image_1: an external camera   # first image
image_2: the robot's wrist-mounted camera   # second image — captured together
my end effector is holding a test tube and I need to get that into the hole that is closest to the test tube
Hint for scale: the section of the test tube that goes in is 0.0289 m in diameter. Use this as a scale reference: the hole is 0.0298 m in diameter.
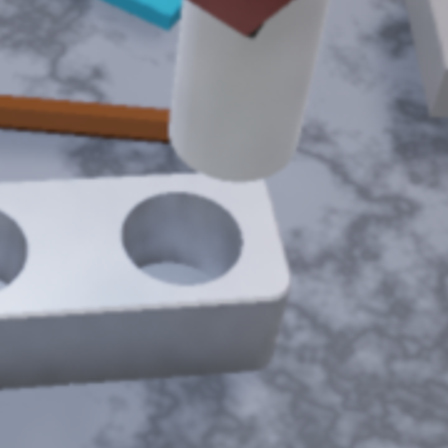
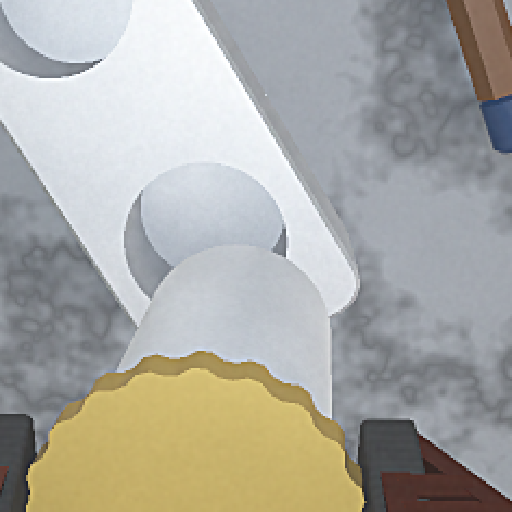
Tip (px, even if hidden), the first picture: (233, 136)
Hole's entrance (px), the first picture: (182, 237)
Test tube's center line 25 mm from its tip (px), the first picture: (246, 55)
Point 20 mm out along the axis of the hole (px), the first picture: (190, 181)
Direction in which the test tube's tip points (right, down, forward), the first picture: [-0.07, 0.59, 0.81]
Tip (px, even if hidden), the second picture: (238, 332)
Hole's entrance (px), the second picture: (205, 243)
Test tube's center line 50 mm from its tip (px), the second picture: (206, 475)
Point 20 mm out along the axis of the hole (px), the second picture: (198, 273)
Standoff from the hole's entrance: 31.3 mm
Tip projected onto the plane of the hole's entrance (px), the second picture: (243, 277)
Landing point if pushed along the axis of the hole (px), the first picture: (216, 227)

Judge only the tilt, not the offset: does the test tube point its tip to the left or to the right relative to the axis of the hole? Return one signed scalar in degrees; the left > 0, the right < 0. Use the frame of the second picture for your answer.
-3

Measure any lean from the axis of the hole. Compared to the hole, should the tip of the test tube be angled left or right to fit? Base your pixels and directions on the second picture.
Left.

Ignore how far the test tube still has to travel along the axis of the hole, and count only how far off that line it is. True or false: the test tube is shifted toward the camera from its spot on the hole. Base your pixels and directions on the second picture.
False

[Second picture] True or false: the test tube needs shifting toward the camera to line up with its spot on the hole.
True

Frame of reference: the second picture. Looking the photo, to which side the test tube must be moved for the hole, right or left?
Left

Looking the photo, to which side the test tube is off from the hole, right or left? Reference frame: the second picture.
Right
